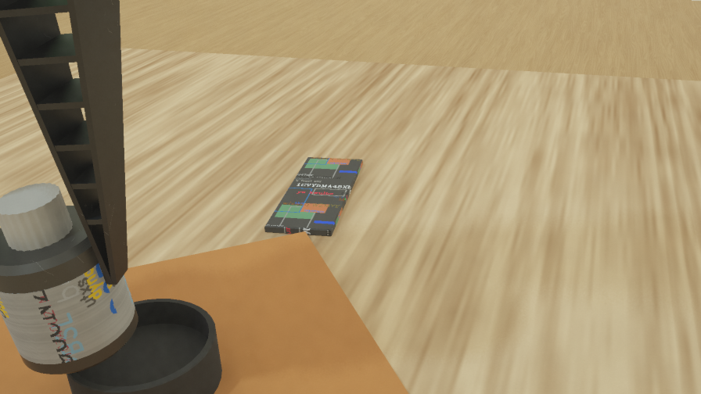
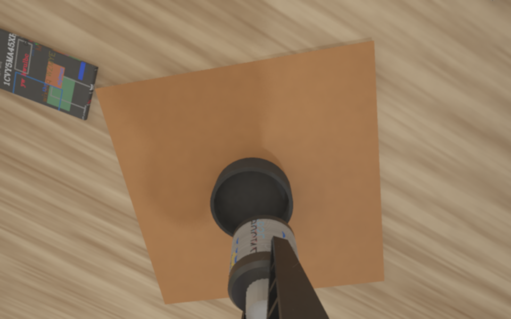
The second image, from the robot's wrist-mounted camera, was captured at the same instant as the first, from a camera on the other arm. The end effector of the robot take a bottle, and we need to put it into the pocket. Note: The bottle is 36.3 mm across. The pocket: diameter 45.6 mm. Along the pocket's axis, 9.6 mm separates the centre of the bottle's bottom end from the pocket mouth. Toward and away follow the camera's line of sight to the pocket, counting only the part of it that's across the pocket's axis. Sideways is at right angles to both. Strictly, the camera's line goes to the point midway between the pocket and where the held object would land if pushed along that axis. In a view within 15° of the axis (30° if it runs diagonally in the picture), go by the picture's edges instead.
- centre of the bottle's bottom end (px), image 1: [82, 338]
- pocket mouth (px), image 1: [141, 340]
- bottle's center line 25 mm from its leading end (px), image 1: [57, 275]
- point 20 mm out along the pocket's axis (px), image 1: [130, 291]
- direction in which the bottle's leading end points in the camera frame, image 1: [0.11, 0.86, 0.49]
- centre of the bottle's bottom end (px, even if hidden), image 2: [263, 238]
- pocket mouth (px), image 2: [251, 206]
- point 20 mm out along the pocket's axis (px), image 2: [249, 223]
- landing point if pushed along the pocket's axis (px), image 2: [263, 230]
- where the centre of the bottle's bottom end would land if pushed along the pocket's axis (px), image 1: [88, 361]

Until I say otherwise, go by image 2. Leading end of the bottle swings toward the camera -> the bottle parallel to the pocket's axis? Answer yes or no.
no

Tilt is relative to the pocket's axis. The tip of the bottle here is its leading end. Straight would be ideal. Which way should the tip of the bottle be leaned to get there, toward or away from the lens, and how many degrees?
Away from the lens, 4.8°

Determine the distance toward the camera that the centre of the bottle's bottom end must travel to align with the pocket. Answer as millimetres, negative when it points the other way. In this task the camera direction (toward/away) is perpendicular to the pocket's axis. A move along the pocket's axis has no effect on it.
15.7

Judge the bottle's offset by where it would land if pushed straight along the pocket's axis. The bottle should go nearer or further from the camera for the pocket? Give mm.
Nearer, 15.7 mm.

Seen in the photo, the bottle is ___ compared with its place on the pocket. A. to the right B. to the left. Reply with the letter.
A

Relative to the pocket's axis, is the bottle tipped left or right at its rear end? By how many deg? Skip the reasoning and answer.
right, 2.4°

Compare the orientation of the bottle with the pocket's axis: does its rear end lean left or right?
right
